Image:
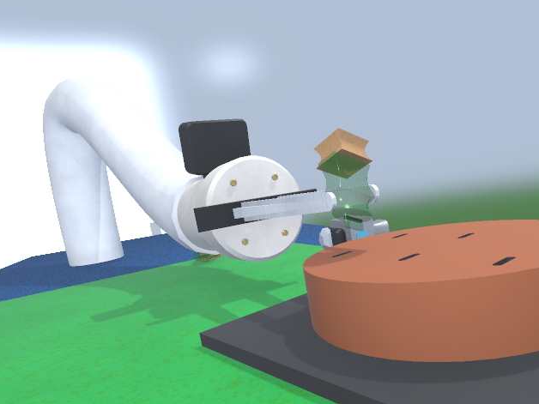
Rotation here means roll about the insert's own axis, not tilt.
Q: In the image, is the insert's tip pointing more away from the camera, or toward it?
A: toward
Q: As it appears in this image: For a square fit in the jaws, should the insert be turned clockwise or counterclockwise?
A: counterclockwise
